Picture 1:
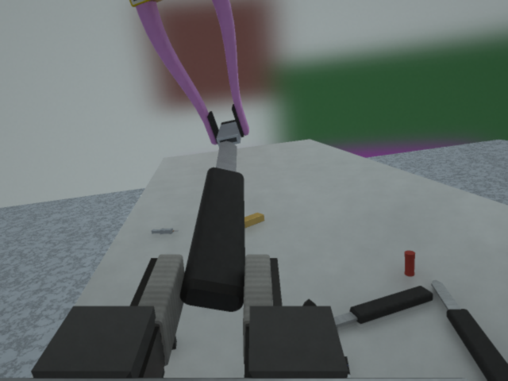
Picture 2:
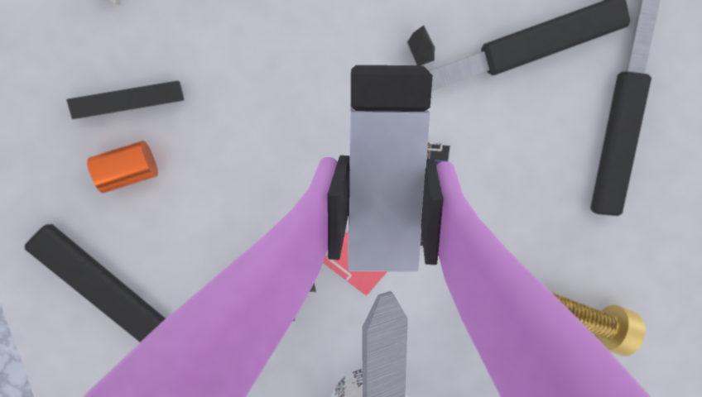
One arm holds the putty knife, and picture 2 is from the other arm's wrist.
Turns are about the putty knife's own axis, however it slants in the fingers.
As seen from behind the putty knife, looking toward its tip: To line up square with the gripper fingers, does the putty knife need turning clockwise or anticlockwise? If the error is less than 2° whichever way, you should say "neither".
Anticlockwise
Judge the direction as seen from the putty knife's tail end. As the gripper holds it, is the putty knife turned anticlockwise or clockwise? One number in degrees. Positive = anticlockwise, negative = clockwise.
-14.3
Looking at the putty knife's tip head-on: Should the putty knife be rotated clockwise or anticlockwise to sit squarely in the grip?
Clockwise
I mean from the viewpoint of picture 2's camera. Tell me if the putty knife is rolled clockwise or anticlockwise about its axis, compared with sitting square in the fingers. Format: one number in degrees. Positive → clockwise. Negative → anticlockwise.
-14.3
